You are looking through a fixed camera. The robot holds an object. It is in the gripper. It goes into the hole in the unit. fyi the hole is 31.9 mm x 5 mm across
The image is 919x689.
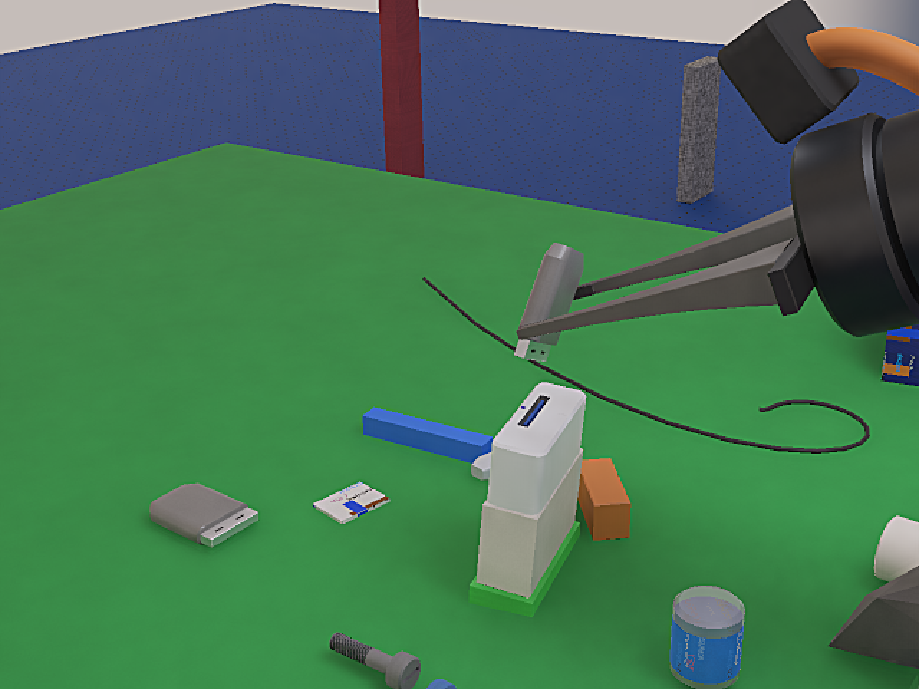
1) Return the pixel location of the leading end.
x=530, y=358
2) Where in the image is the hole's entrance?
x=534, y=410
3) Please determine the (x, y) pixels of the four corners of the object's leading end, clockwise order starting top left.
x=513, y=355, x=536, y=358, x=545, y=362, x=523, y=359
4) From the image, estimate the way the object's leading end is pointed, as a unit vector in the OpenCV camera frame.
[-0.33, 0.94, 0.07]
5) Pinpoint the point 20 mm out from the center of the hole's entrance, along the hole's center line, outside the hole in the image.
x=538, y=371
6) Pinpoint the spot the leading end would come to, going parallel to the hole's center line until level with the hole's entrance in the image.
x=523, y=424
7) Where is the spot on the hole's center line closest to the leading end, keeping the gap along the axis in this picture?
x=540, y=346
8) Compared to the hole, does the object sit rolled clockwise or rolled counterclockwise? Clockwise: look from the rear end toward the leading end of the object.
clockwise
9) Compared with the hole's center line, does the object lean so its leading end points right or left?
left
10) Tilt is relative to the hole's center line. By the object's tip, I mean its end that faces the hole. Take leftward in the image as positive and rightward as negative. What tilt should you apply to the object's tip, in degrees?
-14°
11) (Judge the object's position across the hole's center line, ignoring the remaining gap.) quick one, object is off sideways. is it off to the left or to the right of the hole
to the left
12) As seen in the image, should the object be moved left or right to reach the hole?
Right
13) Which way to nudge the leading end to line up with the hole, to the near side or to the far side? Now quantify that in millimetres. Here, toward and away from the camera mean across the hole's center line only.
14 mm to the far side
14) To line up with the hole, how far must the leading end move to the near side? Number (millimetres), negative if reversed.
-14
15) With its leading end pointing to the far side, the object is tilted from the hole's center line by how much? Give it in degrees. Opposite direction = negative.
-22
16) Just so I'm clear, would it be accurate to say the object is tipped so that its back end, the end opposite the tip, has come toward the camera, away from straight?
No
